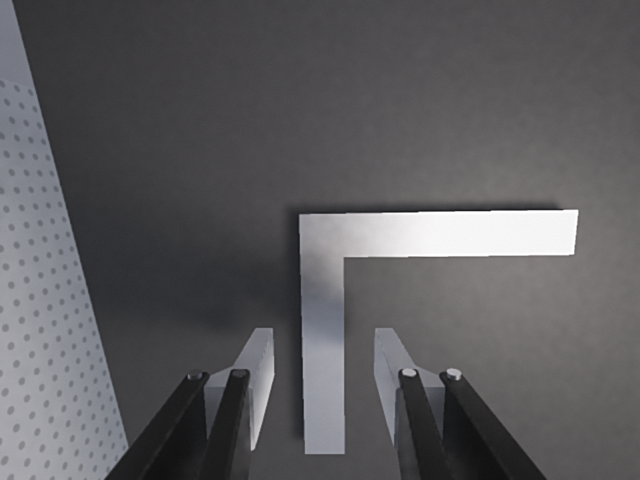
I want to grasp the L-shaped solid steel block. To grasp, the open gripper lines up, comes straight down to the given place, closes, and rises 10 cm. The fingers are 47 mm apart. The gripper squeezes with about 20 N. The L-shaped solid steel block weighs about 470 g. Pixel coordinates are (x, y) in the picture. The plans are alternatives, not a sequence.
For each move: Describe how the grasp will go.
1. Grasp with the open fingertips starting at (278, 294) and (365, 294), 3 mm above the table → It's held firmly, and lifts cleanly.
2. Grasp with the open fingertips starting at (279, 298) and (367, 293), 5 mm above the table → It's held firmly, and lifts cleanly.
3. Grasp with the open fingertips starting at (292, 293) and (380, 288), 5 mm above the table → It's held firmly, and lifts cleanly.
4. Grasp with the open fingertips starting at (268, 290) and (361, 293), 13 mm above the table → The fingers miss it, and close on air.
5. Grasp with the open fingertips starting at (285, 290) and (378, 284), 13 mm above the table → The fingers miss it, and close on air.
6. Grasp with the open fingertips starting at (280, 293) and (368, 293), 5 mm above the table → It's held firmly, and lifts cleanly.
